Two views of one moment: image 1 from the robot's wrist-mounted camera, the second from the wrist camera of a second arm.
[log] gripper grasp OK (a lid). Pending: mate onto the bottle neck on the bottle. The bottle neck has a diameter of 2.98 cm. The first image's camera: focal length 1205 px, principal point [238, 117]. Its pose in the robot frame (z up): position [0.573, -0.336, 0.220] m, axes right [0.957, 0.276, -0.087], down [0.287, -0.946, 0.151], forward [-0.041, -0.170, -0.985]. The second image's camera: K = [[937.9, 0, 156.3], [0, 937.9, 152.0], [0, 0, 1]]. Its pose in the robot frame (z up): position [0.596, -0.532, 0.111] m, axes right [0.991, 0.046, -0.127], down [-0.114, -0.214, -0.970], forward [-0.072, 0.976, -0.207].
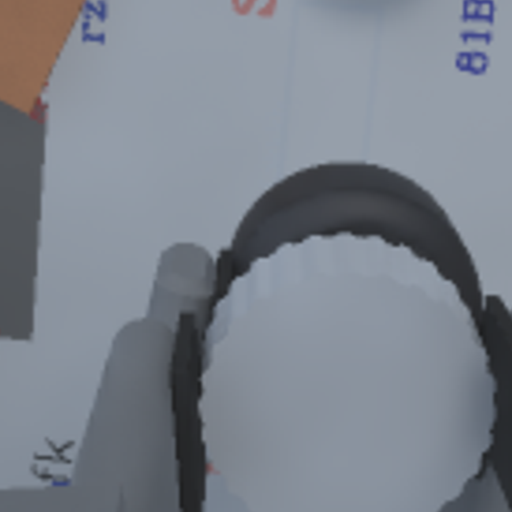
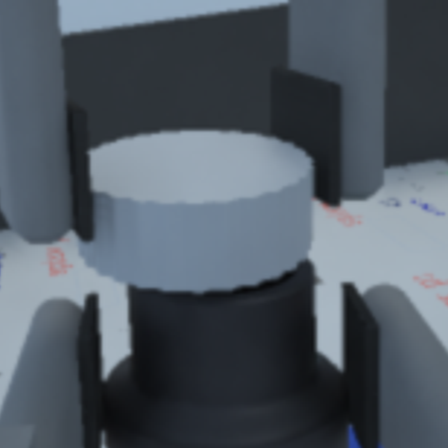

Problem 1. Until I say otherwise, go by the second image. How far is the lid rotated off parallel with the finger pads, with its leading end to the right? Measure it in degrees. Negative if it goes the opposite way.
0.6

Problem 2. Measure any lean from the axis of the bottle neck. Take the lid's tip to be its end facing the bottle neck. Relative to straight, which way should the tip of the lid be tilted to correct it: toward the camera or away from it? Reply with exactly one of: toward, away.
toward

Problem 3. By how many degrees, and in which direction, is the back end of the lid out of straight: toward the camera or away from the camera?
3.6°, toward the camera
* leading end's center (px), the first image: [340, 362]
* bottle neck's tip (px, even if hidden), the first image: [364, 364]
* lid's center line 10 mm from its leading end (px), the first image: [345, 398]
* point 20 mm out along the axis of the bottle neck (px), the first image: [379, 429]
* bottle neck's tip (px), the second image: [220, 266]
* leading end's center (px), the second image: [194, 241]
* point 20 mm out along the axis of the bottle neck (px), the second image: [216, 142]
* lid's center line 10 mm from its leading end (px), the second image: [192, 181]
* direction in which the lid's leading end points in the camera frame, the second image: [0.04, 0.96, 0.29]
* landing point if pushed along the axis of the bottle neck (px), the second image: [195, 265]
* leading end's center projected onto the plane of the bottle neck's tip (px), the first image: [338, 351]

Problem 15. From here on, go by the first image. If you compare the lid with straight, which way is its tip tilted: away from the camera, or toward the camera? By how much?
Toward the camera, 3.5 degrees

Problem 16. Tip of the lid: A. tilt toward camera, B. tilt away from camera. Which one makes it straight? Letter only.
B
